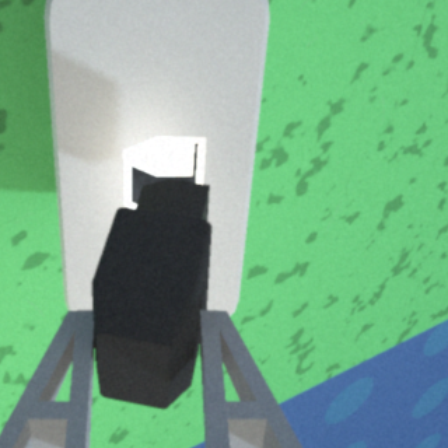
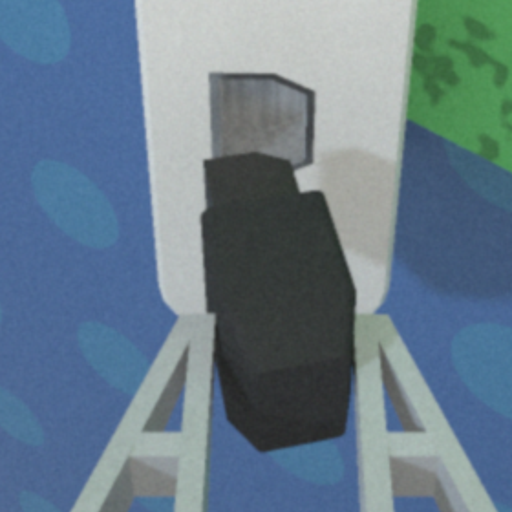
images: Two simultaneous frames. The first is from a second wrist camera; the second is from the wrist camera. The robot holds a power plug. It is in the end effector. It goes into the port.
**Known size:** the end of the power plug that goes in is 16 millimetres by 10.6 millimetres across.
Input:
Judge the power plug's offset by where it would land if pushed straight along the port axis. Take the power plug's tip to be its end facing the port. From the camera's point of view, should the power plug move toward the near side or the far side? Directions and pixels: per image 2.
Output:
Toward the near side.

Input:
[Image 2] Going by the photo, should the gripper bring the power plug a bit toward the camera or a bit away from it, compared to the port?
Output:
A bit toward the camera, 2.0 mm.

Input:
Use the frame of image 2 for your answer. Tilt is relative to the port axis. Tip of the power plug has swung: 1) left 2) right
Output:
1

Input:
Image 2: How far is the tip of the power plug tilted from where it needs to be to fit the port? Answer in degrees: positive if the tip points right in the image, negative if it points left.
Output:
-12°

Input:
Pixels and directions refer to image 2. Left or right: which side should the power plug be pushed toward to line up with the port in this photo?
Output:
right
